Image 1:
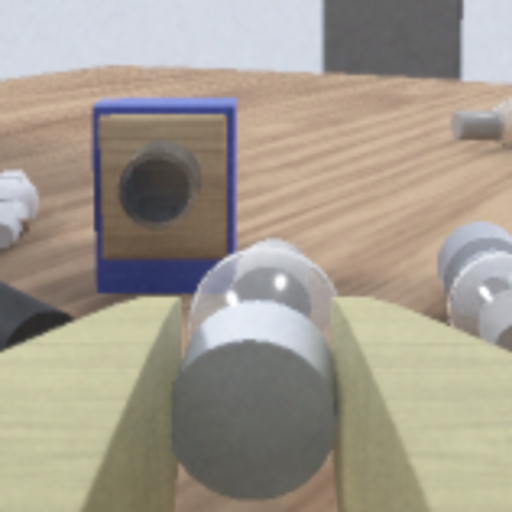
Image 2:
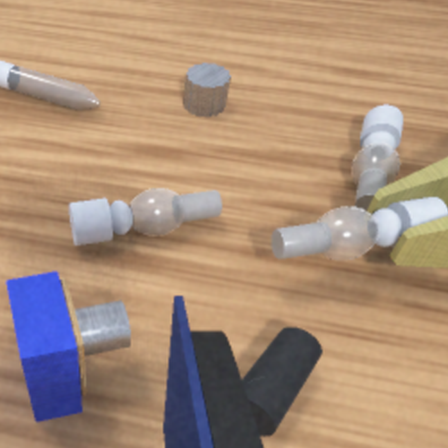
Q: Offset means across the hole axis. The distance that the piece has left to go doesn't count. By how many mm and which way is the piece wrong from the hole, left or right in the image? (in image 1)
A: 23.7 mm right
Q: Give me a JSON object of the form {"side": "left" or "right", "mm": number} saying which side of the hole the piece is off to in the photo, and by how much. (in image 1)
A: {"side": "right", "mm": 23.7}
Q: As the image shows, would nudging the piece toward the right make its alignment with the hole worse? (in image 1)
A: Yes
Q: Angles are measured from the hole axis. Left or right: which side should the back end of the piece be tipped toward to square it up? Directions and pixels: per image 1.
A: Right
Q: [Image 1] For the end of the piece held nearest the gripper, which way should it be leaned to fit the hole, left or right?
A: right
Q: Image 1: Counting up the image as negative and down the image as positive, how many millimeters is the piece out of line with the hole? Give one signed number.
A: +1.8 mm
